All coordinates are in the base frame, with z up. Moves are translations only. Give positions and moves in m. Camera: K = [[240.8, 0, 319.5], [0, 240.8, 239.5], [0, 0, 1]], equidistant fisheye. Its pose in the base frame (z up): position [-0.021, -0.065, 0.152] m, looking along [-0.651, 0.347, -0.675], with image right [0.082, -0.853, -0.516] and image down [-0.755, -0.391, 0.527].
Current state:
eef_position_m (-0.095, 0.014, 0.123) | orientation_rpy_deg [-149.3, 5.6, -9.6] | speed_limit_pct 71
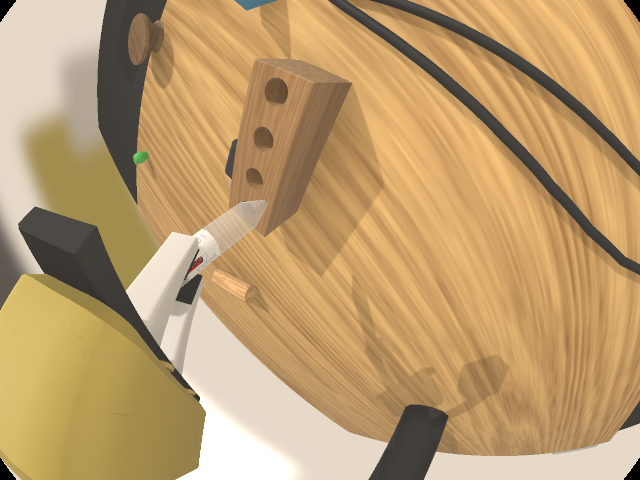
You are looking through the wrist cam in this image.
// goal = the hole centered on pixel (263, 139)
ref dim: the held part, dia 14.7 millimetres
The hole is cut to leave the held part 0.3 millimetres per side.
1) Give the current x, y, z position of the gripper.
(-0.095, 0.014, 0.123)

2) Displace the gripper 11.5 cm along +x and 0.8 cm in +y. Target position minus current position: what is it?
(0.115, 0.008, 0.000)

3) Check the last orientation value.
[-149.3, 5.6, -9.6]
